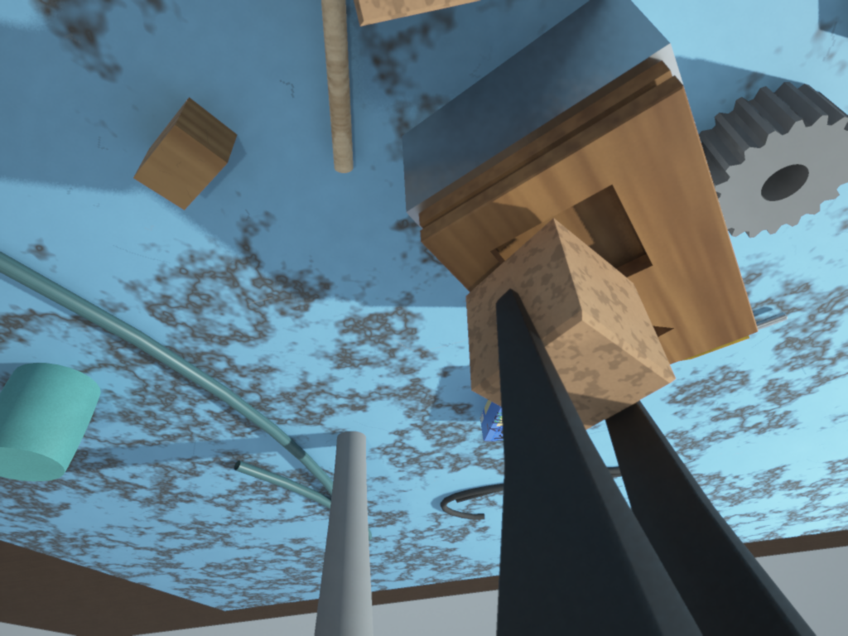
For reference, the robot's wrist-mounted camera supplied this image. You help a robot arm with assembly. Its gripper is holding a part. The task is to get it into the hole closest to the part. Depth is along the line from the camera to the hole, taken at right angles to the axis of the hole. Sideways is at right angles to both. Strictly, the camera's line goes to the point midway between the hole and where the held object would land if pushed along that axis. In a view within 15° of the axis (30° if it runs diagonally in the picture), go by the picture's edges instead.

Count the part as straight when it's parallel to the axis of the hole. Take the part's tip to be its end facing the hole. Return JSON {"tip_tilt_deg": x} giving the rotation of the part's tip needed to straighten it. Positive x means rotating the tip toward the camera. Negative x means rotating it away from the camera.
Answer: {"tip_tilt_deg": 8}
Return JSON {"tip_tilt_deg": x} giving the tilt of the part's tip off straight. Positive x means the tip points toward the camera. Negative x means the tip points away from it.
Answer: {"tip_tilt_deg": -8}
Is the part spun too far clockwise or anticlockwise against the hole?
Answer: anticlockwise
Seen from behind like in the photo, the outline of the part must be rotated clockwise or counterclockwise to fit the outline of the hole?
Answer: clockwise
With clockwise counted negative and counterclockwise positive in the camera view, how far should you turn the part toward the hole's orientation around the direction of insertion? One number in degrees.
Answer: -16°
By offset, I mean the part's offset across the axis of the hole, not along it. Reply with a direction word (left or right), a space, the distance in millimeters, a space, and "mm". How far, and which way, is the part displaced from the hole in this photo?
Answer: left 8.9 mm
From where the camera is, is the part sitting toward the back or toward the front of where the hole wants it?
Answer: back
